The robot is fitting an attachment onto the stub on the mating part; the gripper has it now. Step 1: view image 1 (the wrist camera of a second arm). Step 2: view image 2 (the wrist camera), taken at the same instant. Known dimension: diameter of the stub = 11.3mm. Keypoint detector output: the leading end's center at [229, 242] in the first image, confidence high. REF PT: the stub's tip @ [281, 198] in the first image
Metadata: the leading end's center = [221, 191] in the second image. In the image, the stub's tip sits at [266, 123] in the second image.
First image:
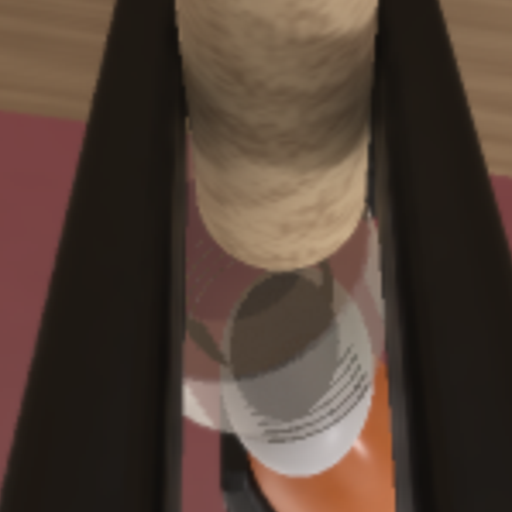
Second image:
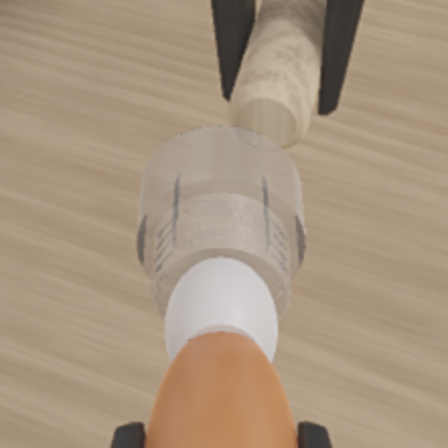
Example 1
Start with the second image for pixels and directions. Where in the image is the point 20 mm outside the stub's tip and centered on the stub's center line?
[240, 216]
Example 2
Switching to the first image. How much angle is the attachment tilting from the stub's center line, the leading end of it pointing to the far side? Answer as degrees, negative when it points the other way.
2
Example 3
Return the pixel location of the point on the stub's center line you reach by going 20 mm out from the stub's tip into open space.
[283, 306]
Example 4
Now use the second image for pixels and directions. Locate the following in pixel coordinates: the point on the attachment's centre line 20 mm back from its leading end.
[221, 294]
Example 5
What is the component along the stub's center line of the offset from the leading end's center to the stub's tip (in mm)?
13
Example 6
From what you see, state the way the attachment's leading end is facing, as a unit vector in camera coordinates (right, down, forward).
[-0.02, -0.72, 0.69]
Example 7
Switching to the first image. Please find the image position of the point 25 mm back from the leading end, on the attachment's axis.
[294, 364]
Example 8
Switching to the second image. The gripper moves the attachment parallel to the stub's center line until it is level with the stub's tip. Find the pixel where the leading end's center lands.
[238, 134]
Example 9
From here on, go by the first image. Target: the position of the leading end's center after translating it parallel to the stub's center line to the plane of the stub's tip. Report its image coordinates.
[223, 168]
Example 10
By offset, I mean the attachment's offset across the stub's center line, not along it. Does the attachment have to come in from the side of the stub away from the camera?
Yes
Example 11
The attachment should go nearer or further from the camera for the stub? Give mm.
Nearer, 2 mm.
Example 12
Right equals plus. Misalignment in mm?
-4 mm
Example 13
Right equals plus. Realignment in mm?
4 mm
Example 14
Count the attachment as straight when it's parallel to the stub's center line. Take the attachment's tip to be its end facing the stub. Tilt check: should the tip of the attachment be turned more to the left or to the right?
right
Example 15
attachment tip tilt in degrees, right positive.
-11
